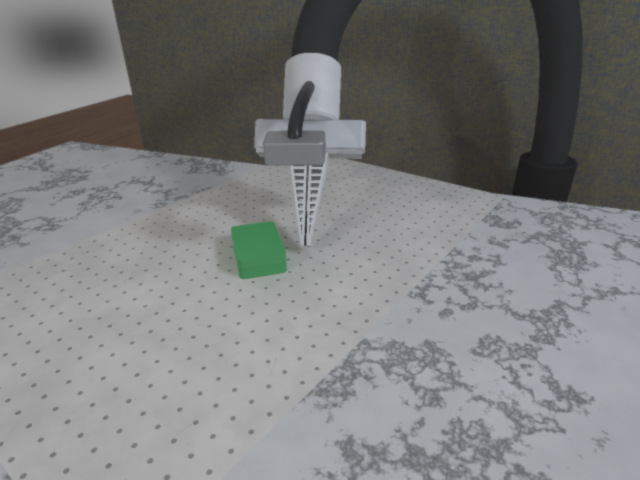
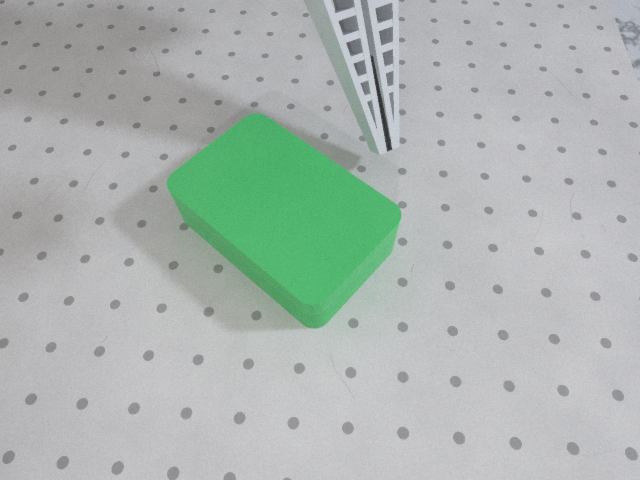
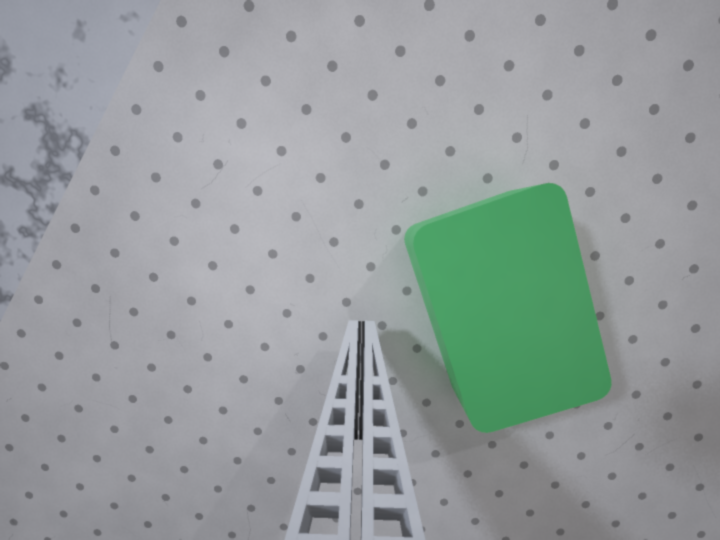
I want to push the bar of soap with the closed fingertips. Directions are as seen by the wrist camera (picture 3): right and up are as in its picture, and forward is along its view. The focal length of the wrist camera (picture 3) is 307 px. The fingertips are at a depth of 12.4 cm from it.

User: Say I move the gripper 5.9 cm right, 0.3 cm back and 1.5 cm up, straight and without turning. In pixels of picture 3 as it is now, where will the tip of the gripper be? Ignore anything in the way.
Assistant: (509, 290)

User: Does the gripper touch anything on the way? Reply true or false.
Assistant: true

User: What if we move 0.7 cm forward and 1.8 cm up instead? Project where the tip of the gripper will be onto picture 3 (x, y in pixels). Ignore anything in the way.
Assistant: (361, 283)
